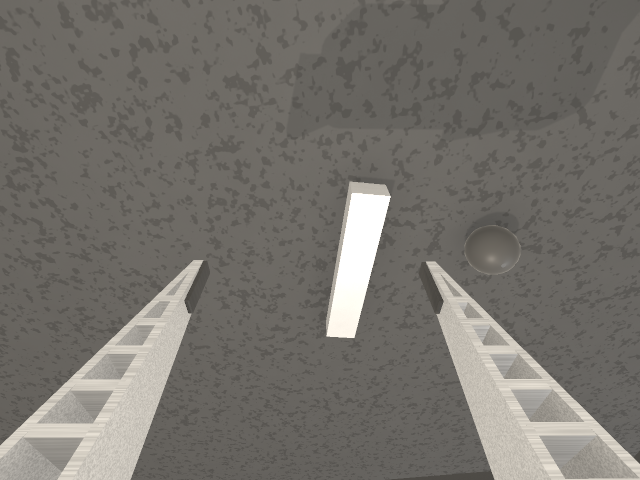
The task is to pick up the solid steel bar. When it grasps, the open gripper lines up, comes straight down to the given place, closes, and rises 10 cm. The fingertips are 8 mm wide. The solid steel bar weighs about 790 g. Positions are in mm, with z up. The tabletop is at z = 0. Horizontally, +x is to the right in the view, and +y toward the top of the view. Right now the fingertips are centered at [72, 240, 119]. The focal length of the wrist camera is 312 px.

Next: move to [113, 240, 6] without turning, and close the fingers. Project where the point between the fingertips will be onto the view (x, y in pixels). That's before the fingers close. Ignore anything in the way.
[369, 173]

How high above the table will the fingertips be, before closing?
6 mm

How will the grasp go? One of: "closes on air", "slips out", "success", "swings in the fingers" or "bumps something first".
closes on air

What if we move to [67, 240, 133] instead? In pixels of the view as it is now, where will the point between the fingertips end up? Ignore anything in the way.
[304, 287]

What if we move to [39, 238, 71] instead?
[260, 219]
